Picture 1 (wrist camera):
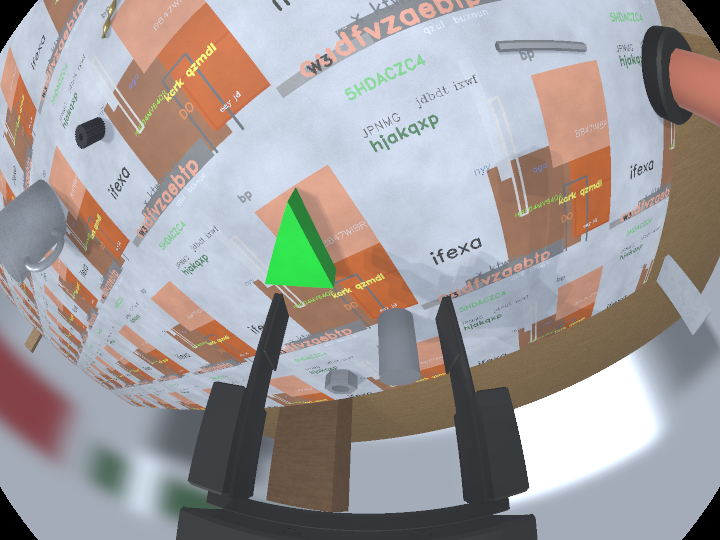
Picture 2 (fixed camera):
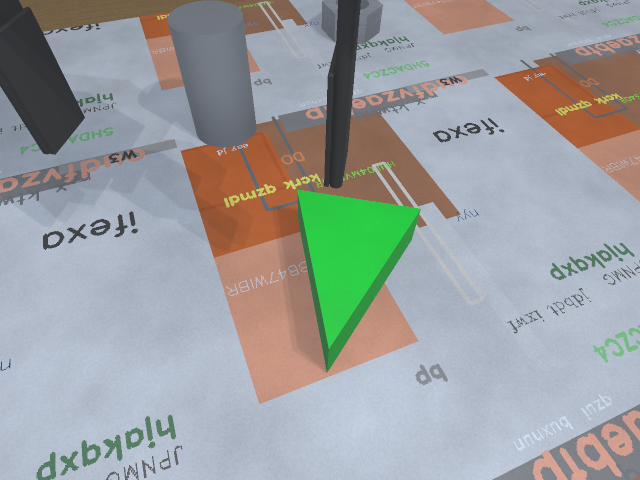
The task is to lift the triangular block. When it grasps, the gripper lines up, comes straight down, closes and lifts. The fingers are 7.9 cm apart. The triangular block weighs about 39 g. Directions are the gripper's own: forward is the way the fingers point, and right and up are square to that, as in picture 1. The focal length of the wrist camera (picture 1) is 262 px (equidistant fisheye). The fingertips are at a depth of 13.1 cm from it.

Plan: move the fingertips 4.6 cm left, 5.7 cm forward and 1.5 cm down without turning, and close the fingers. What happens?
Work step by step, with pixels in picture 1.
Open fingertips: (248, 258) and (353, 259)
Their height above the table: 1.8 cm
Way in: clear.
The fingers overlap it by 0.4 cm from their tips.
Width at the pads: 4.3 cm
Once gripped, the pads press on it about 20° from head-on.
Weight: about 39 g
Center of mass: (297, 252), 0.1 cm horizontally from the middle of where it's gripped
The pads can hold that.
Answer: It's held firmly, and lifts cleanly.

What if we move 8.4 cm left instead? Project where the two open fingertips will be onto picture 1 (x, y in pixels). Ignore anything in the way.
(165, 296) and (277, 304)

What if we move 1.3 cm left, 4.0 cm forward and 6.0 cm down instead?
(296, 316) and (396, 318)

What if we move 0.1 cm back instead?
(285, 306) and (438, 308)

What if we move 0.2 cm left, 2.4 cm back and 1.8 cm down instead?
(280, 361) and (434, 365)
